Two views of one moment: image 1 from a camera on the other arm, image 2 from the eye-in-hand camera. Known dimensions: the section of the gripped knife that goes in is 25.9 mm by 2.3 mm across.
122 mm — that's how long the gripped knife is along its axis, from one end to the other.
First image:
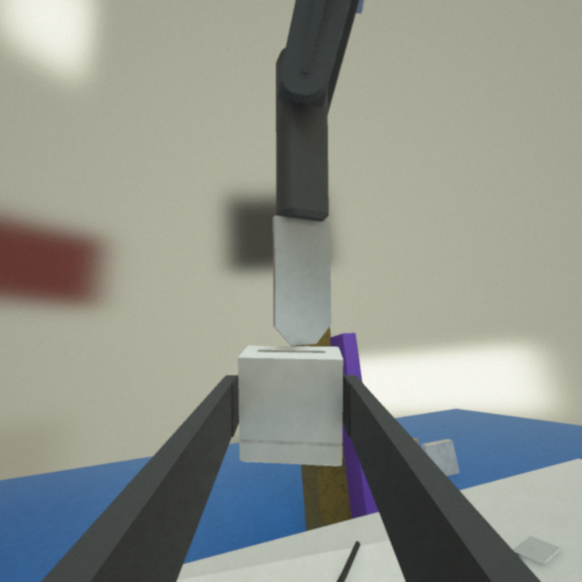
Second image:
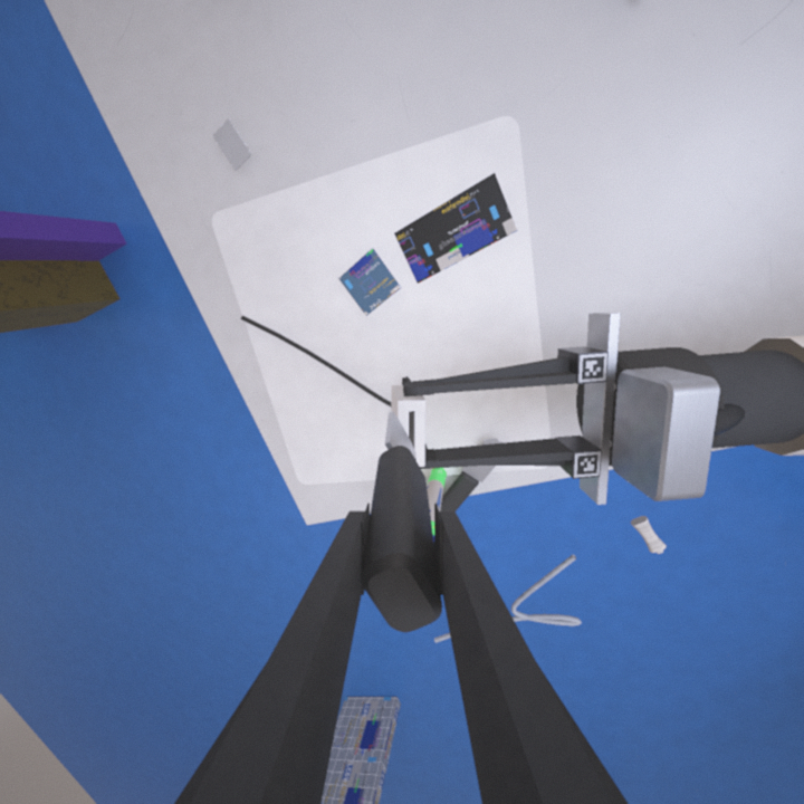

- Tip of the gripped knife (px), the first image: (303, 344)
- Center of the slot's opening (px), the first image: (291, 351)
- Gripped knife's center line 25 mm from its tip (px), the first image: (303, 284)
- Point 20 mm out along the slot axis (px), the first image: (290, 301)
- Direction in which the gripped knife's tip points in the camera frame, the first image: [0.01, 1.00, -0.04]
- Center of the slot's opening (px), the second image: (411, 434)
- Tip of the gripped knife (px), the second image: (402, 427)
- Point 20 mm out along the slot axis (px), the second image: (417, 448)
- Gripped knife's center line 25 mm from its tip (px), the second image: (402, 444)
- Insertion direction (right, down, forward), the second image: [-0.11, -0.25, 0.96]
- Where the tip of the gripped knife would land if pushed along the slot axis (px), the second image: (402, 426)
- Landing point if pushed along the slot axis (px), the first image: (303, 347)
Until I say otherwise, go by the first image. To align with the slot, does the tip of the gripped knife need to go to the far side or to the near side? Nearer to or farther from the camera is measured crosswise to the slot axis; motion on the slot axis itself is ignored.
Near side
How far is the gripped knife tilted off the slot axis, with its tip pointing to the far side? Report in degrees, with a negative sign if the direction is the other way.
-6.4
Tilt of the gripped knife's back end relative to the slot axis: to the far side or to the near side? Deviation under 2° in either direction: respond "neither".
Far side
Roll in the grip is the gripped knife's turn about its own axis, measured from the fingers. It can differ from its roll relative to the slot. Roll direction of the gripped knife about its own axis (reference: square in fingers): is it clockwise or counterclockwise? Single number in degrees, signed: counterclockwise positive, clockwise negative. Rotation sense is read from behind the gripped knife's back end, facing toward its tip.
28.2
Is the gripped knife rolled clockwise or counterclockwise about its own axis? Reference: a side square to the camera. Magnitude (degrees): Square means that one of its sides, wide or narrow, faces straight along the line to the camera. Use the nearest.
26.7° counterclockwise
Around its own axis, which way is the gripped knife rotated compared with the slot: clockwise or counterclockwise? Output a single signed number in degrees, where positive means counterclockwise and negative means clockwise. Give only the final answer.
28.2
